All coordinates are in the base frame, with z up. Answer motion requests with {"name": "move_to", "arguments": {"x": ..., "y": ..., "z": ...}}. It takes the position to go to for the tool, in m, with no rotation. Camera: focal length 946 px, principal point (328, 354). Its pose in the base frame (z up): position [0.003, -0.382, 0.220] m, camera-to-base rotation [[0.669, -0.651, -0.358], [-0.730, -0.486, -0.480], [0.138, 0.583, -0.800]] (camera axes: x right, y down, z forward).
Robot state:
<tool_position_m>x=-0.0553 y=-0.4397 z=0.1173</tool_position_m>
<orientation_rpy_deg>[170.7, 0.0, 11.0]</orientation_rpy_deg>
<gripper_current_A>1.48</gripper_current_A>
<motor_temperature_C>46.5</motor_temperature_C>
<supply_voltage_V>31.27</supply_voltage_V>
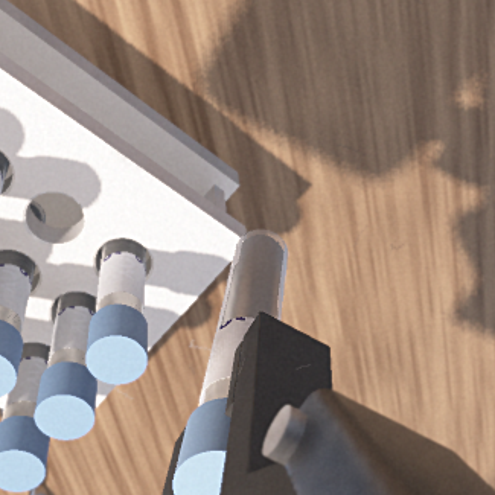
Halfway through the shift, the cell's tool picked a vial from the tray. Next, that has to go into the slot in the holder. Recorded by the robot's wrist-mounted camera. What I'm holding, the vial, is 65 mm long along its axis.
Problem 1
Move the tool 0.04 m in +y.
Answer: {"name": "move_to", "arguments": {"x": -0.0553, "y": -0.3997, "z": 0.1173}}
